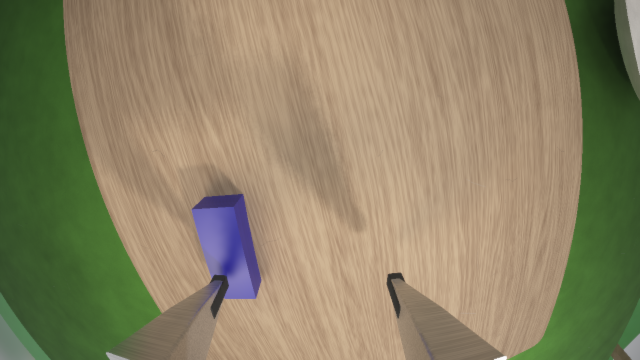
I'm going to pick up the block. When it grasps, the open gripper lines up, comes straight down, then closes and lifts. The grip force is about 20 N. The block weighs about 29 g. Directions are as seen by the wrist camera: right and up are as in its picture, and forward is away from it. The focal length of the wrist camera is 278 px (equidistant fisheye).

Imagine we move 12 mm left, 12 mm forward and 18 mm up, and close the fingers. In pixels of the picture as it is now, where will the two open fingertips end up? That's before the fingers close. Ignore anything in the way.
(214, 245) and (364, 244)

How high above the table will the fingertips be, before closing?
8 mm

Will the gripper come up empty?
Yes

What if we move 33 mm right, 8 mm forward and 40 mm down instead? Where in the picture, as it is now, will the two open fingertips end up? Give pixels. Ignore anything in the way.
(288, 336) and (428, 327)

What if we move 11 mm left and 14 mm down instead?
(213, 301) and (367, 302)

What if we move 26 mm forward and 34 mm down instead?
(244, 312) and (375, 311)

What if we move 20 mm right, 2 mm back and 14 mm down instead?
(262, 305) and (418, 299)

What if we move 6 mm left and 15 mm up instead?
(216, 255) and (377, 254)
